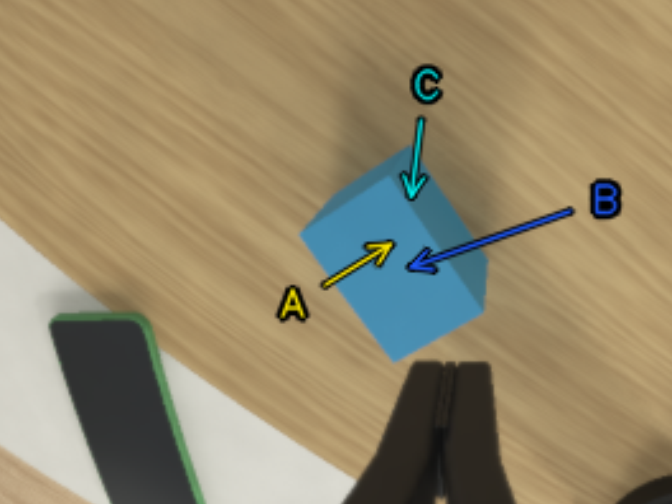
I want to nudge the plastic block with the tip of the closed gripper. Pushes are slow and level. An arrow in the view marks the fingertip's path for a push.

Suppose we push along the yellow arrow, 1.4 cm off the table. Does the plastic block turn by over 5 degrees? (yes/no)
no
